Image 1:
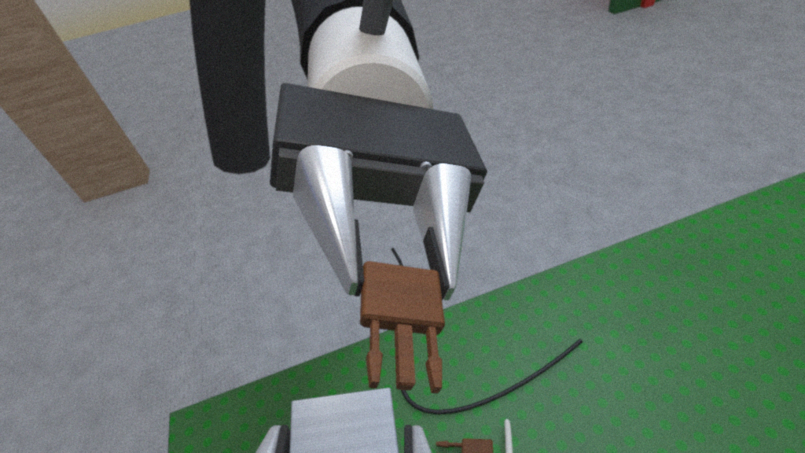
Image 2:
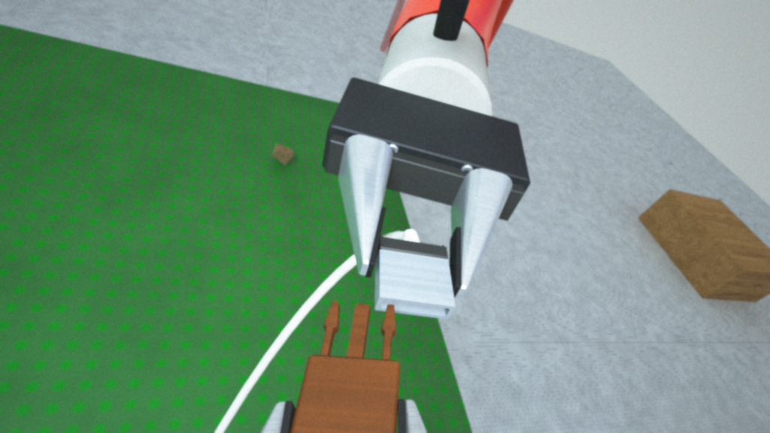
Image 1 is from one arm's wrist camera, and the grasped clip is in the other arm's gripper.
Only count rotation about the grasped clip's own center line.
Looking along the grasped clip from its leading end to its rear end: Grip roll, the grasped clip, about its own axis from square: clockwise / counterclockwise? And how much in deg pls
0 deg
